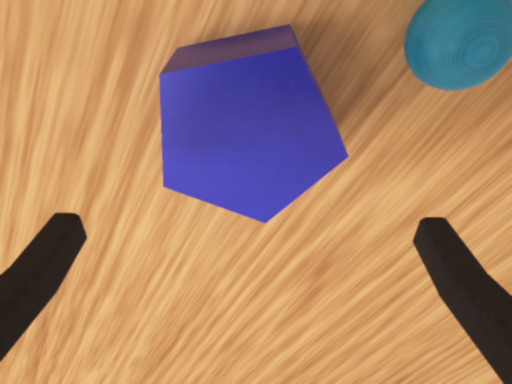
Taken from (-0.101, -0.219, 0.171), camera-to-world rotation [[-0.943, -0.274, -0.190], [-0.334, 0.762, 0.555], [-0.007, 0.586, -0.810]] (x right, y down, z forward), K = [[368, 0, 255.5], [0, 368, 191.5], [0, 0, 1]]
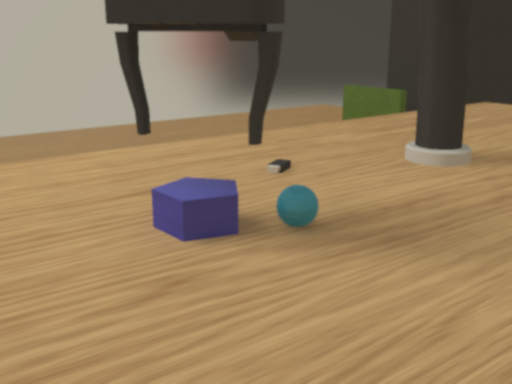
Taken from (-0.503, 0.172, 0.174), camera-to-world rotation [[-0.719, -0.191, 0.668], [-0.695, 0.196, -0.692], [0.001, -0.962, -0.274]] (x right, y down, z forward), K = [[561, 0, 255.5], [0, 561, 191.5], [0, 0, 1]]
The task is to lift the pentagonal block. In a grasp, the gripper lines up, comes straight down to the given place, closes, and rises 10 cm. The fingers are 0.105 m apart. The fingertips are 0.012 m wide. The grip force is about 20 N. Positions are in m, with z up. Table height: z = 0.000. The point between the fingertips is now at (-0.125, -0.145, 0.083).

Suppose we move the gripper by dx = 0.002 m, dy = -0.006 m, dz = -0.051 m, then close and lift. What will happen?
It's held firmly, and lifts cleanly.
